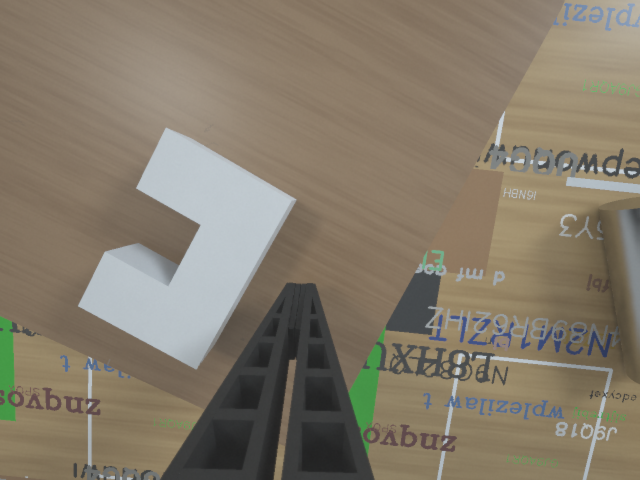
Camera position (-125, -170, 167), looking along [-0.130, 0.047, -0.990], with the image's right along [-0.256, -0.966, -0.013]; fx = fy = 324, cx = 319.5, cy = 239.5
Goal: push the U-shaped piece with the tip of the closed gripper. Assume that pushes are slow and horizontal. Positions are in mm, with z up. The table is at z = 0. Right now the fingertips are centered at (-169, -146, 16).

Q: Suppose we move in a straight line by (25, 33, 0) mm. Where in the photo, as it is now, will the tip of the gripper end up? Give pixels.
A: (221, 265)

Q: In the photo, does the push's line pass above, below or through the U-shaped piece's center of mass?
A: Through it

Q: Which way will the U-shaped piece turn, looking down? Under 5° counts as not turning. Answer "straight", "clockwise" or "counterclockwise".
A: straight
